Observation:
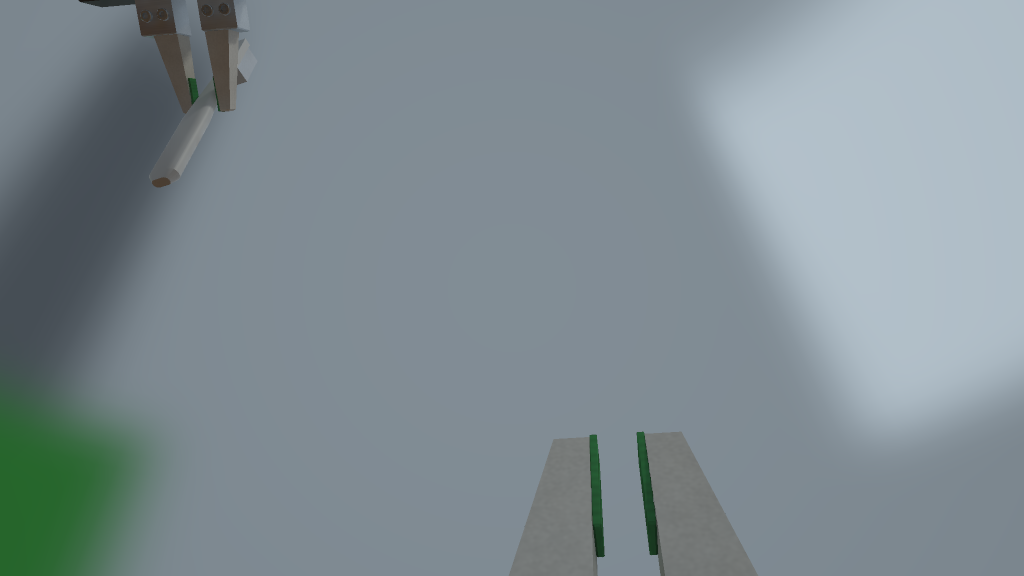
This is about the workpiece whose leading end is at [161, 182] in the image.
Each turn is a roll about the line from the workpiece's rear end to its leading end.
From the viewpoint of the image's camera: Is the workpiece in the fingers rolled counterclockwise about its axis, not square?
Yes
